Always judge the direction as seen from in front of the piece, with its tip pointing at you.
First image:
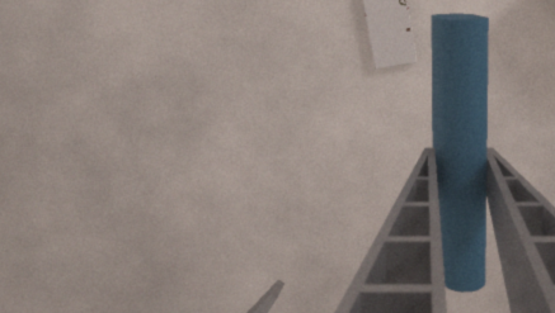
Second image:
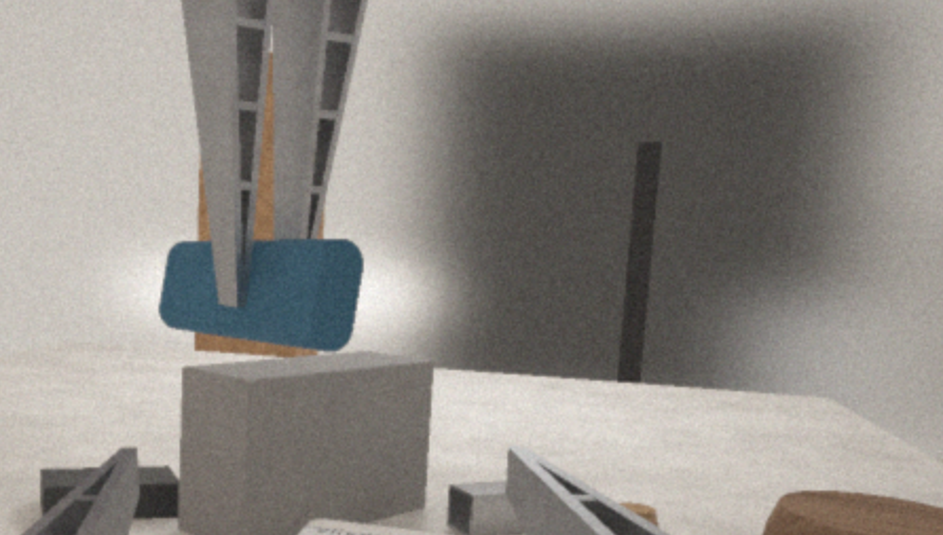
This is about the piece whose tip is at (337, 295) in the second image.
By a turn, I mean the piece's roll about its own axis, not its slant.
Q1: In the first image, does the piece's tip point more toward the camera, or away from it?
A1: Away

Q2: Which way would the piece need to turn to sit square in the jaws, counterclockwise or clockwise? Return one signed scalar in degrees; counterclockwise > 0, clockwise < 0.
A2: 10.0

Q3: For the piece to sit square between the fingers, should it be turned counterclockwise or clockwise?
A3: Counterclockwise
